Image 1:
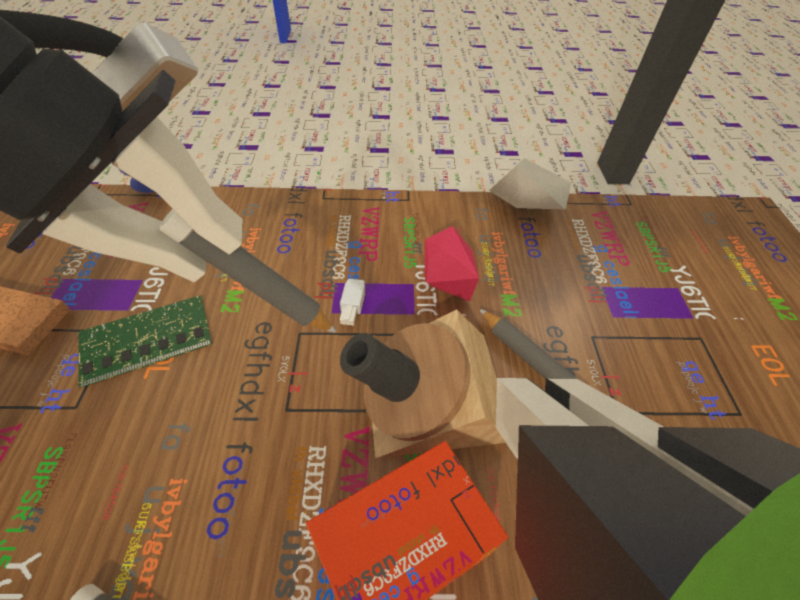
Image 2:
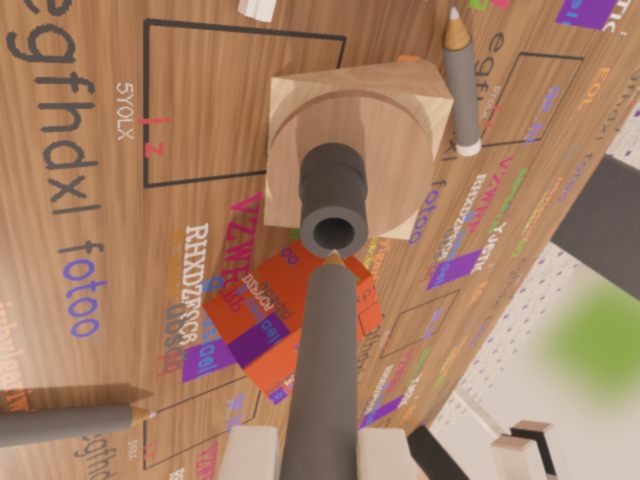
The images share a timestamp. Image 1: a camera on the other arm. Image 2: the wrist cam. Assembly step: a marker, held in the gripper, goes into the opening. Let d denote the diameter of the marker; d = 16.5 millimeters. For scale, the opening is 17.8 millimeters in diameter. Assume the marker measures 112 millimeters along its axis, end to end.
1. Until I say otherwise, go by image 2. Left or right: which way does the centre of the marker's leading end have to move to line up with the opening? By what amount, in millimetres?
Left, 0.2 mm
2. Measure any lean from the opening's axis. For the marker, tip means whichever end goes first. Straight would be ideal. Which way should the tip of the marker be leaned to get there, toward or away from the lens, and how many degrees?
Toward the lens, 9°
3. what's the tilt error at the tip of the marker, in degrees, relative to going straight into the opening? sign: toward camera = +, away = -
-9°
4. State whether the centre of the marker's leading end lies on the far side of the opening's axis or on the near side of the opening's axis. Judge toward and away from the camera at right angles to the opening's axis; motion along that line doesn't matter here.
Near side
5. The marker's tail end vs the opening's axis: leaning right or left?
Left
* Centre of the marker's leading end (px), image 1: (334,331)
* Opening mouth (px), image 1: (357,353)
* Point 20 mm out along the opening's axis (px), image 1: (336,341)
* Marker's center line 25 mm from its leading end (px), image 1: (305,310)
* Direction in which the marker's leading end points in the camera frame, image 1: [0.63, 0.54, 0.57]
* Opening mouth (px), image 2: (333,234)
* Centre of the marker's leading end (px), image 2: (334,251)
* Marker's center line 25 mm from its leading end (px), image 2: (331,291)
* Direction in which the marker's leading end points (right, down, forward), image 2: [0.07, -0.52, 0.85]
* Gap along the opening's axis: 20.0 mm
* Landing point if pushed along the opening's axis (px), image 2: (334,219)
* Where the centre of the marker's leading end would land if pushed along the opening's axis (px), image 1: (355,344)
